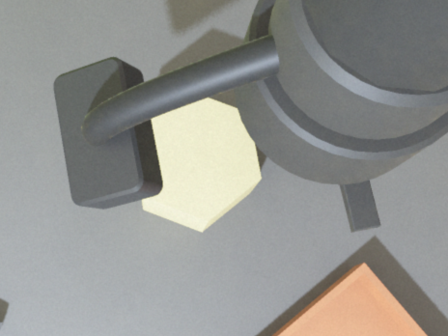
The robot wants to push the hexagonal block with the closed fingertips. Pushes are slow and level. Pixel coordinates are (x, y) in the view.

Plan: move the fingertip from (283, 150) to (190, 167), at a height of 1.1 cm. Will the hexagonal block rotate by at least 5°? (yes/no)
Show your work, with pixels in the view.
In the view, it goes mostly left.
The center of mass is at (193, 163). Projected to the push's height, it's at (192, 167).
The push's line passes through the center of mass.
Pushing left, through the center of mass, slides it with almost no turn.
Answer: no
